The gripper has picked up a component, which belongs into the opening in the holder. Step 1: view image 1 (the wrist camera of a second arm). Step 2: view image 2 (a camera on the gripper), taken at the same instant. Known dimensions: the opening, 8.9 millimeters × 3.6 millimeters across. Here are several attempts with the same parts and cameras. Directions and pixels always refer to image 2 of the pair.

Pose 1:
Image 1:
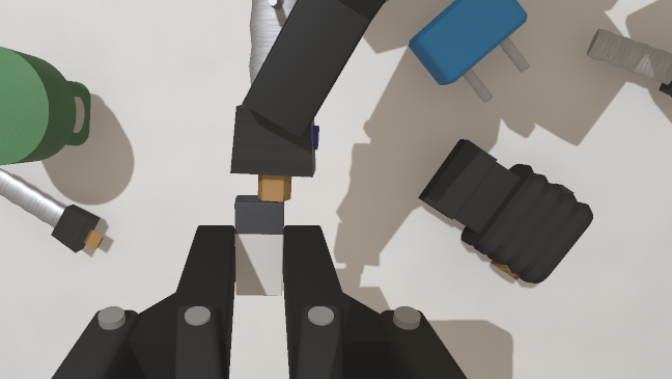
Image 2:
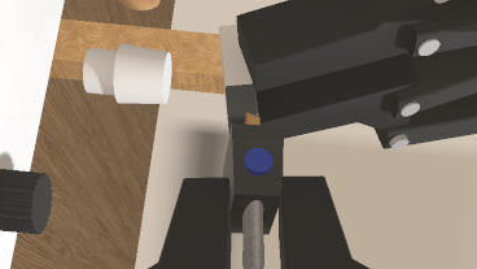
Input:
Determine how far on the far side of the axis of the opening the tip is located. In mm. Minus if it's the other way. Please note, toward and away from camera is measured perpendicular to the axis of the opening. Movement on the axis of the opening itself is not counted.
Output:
-3
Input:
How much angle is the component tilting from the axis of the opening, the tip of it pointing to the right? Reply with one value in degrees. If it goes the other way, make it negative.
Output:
5
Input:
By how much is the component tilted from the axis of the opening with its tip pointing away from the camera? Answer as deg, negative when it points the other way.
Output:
1
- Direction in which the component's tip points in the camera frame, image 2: [-0.02, -0.88, 0.47]

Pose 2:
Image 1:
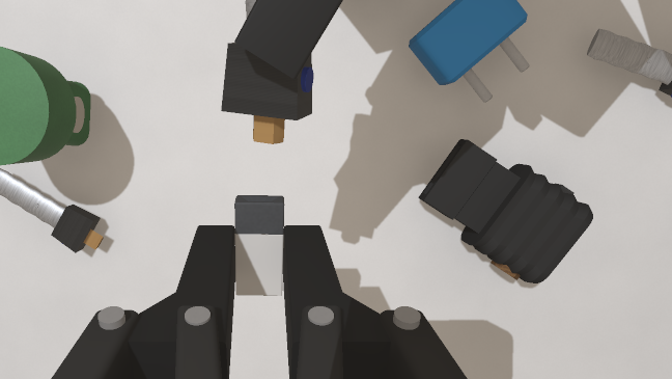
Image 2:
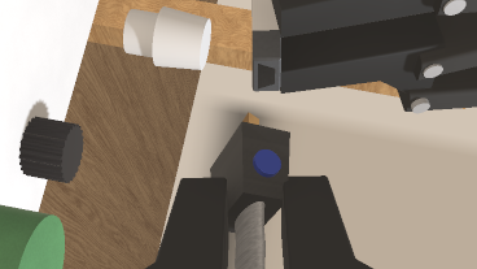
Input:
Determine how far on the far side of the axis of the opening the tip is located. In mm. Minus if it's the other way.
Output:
-1
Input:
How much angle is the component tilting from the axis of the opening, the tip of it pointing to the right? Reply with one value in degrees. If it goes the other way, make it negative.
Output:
-1
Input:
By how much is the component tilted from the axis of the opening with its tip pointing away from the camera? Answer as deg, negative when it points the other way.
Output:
2
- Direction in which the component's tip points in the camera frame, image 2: [-0.02, -0.88, 0.47]

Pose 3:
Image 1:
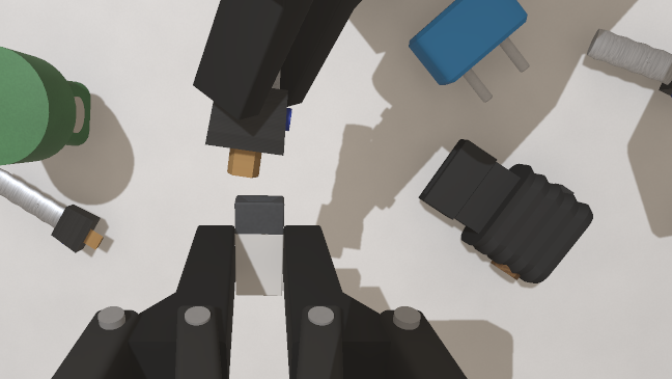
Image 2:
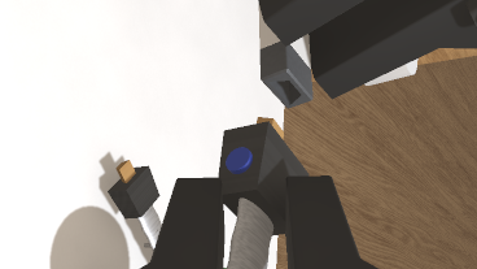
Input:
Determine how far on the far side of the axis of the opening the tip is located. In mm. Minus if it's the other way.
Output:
7
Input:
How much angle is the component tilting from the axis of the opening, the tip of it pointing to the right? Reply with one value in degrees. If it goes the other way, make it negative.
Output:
10
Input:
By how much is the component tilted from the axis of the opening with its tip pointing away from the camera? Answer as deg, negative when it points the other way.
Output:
3
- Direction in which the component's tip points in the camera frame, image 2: [0.15, -0.85, 0.51]
